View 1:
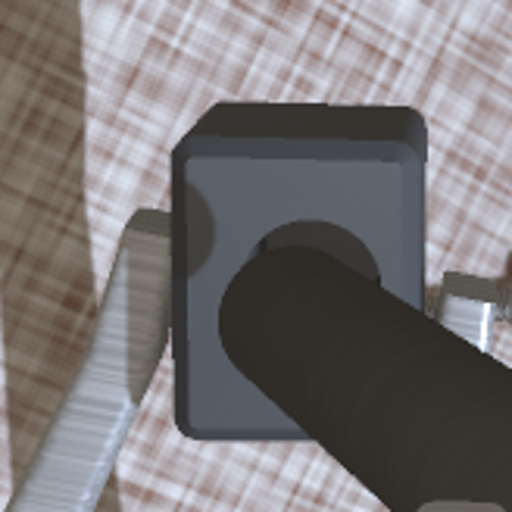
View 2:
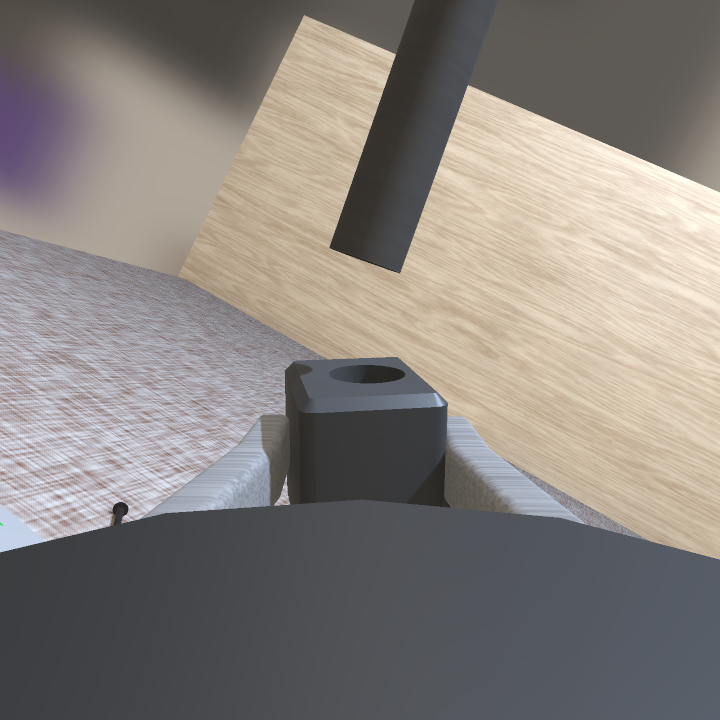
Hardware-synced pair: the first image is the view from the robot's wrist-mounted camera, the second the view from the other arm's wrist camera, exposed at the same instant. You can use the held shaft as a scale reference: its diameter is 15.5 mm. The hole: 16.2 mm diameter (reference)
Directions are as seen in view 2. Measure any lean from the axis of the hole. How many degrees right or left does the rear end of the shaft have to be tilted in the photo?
19° left.

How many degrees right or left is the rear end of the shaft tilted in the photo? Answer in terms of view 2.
19° right.

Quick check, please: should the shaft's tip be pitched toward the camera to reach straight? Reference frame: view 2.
No

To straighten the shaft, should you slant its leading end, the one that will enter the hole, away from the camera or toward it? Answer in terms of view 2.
away

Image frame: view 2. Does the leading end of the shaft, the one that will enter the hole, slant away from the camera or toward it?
toward

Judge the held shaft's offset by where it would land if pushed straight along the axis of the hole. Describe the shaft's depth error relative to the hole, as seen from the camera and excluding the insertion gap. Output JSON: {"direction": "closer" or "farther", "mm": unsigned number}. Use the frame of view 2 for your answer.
{"direction": "farther", "mm": 2}

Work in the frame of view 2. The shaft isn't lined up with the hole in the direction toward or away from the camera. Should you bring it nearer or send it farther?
Nearer
